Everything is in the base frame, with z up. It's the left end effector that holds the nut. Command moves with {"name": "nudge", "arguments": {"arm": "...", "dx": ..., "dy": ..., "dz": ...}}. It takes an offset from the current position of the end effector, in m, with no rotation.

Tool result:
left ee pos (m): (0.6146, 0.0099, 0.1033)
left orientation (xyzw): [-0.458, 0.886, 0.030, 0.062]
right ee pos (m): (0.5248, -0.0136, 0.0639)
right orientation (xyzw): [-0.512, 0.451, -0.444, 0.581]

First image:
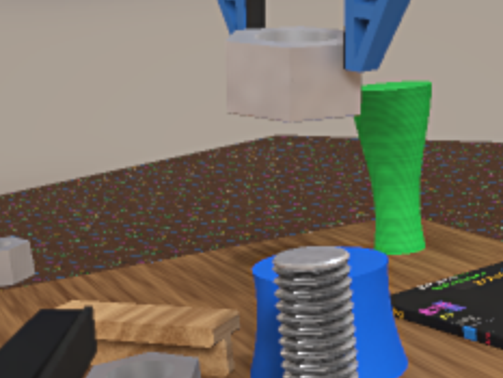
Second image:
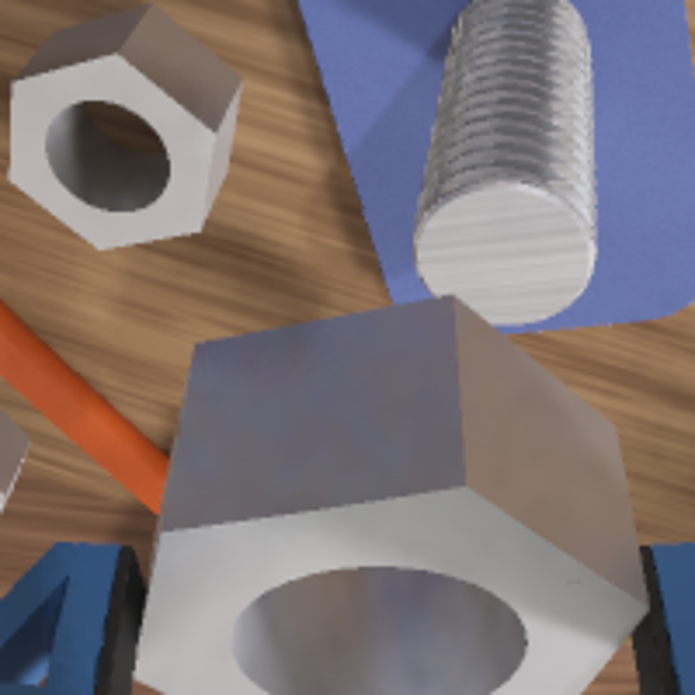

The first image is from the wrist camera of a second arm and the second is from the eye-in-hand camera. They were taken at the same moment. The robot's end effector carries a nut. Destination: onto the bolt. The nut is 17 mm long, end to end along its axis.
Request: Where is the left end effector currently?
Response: (0.6146, 0.0099, 0.1033)
